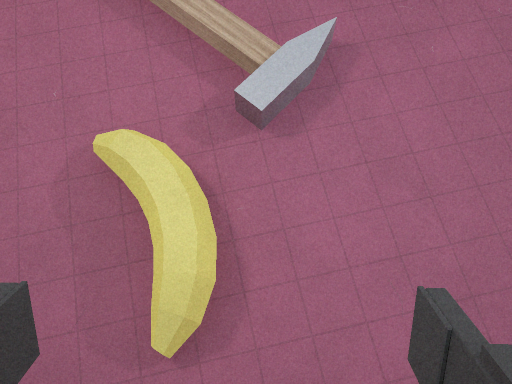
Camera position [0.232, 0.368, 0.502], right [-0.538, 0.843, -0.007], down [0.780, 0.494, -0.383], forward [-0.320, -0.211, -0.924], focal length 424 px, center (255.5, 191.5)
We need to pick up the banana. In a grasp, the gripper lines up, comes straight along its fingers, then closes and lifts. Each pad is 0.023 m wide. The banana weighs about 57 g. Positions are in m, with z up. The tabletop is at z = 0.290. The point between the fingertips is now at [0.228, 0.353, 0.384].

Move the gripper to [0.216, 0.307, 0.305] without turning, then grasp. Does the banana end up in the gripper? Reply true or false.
true

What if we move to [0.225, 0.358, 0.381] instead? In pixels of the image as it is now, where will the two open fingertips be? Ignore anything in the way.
[59, 321] and [430, 326]

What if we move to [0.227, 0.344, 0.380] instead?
[18, 300] and [377, 304]
